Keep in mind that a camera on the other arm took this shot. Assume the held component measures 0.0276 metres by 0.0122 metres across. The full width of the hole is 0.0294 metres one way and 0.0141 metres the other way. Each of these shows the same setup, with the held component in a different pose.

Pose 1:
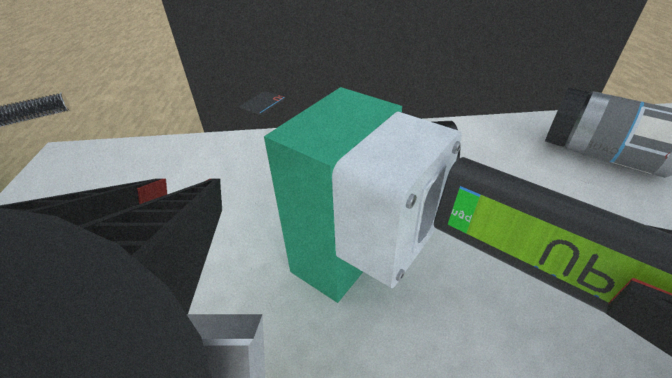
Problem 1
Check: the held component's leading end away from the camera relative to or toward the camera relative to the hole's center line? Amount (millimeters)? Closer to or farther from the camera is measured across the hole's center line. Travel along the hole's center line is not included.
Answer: 3 mm toward
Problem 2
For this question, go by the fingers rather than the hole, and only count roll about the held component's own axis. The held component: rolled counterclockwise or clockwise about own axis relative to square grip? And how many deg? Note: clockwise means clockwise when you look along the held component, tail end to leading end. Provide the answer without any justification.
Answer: 16 degrees clockwise
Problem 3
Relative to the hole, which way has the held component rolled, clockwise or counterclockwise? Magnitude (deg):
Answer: 13 degrees clockwise

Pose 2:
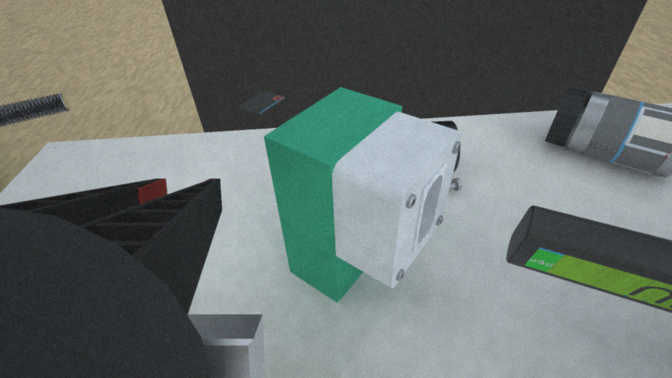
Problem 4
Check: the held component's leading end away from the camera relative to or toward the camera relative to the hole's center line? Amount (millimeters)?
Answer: 2 mm away
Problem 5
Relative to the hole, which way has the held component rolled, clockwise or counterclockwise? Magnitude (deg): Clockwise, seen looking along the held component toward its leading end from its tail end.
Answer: 18 degrees counterclockwise

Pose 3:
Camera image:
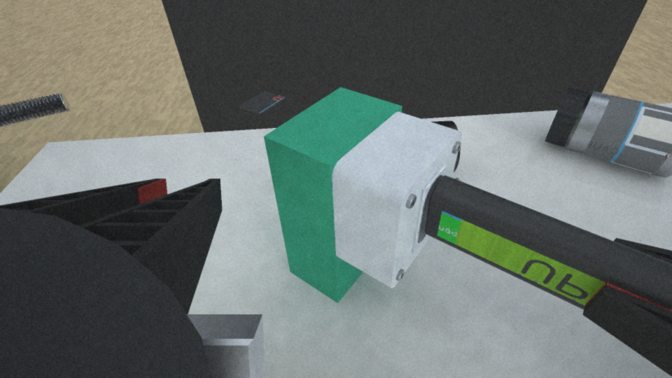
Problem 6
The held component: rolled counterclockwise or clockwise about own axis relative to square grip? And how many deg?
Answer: 6 degrees counterclockwise
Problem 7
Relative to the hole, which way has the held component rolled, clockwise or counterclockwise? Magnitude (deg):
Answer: 10 degrees counterclockwise

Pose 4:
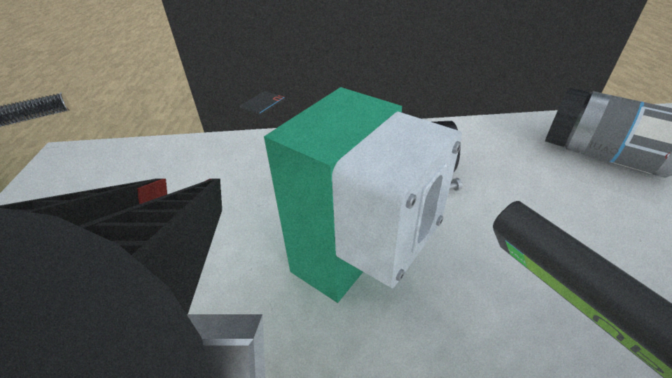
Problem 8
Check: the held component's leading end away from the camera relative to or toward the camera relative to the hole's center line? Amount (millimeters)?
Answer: 4 mm away
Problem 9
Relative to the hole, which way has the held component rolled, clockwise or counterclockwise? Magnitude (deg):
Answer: 32 degrees counterclockwise
